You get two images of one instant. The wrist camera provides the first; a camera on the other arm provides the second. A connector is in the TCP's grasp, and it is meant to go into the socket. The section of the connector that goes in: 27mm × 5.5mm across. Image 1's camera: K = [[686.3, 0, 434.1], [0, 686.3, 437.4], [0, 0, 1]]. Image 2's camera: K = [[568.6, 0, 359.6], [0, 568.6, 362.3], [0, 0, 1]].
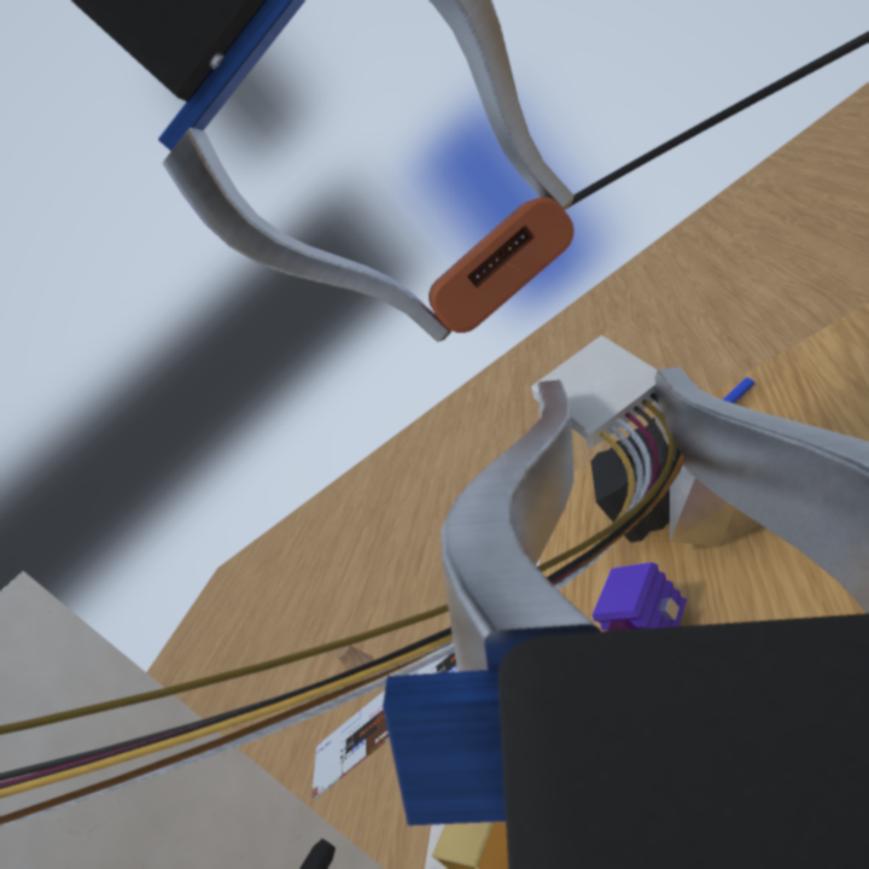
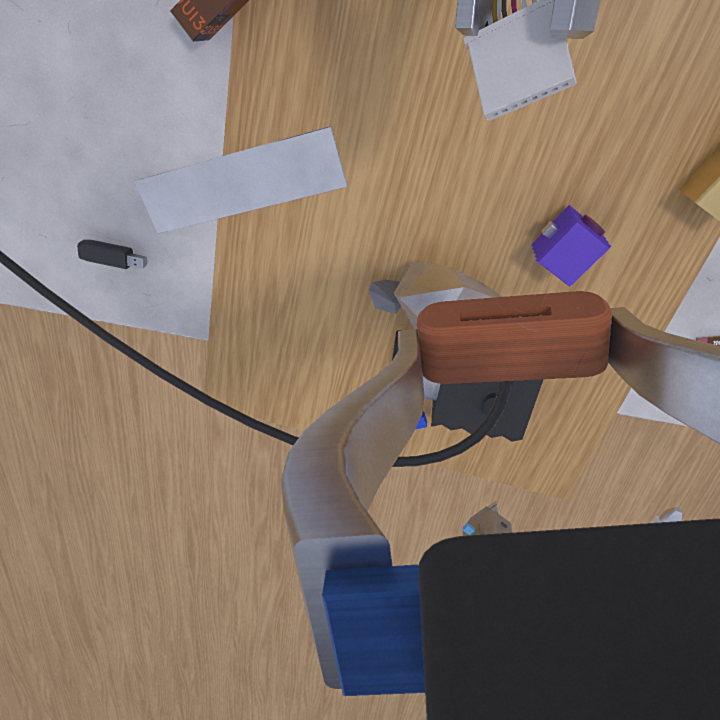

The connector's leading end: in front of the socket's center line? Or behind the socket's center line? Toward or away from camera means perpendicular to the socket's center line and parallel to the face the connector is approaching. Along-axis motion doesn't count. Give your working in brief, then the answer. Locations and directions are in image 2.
Leading end at (529, 100), socket at (505, 313)
Gap along the axis ≈ 55.3 mm
Pushed straight in, it lands at (529, 270)
Its miss has a component of 41.8 px away from the viewer
Scale that way ≈ 1.32 px/mm
Offset = 41.8 / 1.32 = 31.7 mm
Answer: Behind
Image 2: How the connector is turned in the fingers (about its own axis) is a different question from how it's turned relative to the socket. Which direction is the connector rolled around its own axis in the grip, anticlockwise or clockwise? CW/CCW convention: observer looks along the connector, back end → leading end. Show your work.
Across its leading end, its midline runs from (485, 118) to (576, 80)
Square in the fingers, that would run from (488, 121) to (573, 77)
So it's rolled about 11° anticlockwise
Answer: Anticlockwise
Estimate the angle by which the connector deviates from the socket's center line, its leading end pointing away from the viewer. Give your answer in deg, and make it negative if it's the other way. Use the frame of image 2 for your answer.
-34
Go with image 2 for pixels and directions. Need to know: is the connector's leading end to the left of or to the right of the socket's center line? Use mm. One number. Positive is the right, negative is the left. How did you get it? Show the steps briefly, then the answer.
Leading end at (529, 100), socket at (505, 313)
Gap along the axis ≈ 55.3 mm
Pushed straight in, it lands at (529, 270)
Its miss has a component of 24.5 px to the right
Scale that way ≈ 3.16 px/mm
Offset = 24.5 / 3.16 = 7.8 mm
Answer: 7.8
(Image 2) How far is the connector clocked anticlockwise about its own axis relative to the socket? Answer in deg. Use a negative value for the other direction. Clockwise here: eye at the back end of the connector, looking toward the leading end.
-14
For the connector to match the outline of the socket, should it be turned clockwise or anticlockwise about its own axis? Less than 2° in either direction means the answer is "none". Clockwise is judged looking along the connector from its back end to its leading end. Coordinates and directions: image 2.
Anticlockwise
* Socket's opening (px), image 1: (500, 256)
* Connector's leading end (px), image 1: (567, 366)
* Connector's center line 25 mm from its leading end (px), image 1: (629, 409)
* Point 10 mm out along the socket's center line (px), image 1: (505, 257)
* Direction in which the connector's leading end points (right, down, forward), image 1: [-0.53, -0.53, 0.66]
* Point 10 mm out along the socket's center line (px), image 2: (504, 284)
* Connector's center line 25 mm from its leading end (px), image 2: (511, 23)
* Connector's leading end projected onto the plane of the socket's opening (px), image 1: (531, 341)
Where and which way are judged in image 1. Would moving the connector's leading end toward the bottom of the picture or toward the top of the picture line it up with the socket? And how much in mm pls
Up, 30.2 mm
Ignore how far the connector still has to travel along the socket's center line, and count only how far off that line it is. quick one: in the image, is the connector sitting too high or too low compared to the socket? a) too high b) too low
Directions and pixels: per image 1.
b
